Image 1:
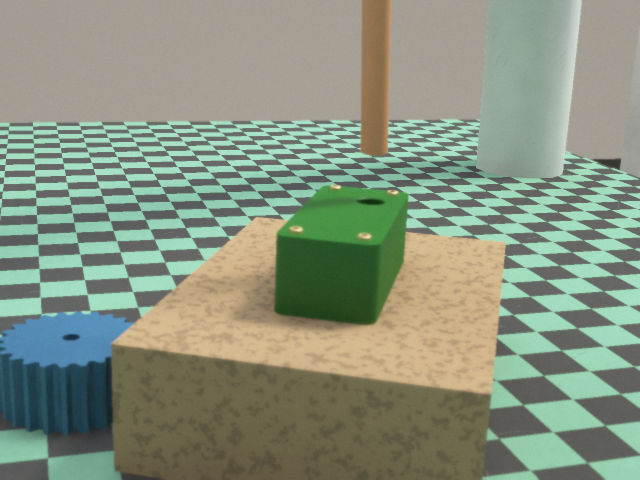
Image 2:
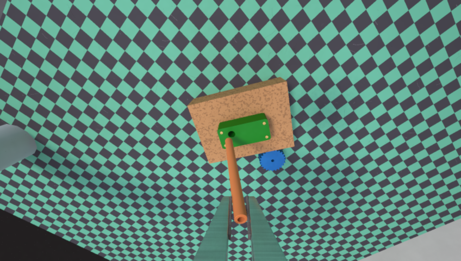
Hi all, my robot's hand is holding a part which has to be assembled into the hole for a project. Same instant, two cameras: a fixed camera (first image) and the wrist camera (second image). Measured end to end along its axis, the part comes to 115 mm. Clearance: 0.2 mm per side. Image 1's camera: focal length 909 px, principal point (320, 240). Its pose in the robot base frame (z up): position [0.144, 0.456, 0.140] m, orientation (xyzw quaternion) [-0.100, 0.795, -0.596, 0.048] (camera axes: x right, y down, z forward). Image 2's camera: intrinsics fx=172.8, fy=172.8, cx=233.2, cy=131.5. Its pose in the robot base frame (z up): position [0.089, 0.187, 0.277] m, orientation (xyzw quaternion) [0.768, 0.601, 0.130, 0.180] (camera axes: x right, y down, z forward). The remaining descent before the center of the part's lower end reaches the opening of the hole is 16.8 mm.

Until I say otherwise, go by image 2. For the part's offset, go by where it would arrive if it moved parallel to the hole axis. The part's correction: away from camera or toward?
Toward the camera.
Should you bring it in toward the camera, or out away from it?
In toward the camera
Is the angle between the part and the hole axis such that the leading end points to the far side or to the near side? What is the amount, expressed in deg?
Far side, 0.7°
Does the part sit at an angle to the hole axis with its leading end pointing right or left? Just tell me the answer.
Left
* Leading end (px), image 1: (374, 151)
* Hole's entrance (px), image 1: (370, 201)
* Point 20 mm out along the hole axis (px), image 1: (374, 143)
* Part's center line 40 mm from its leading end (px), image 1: (376, 33)
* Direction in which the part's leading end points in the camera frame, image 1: [0.01, 0.92, 0.38]
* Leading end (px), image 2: (228, 140)
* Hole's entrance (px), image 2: (231, 134)
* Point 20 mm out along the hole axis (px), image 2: (231, 141)
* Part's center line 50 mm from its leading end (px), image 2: (232, 164)
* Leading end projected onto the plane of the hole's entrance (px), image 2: (229, 135)
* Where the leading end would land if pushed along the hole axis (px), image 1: (371, 198)
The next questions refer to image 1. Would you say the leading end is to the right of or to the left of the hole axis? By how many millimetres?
Right, 0.2 mm
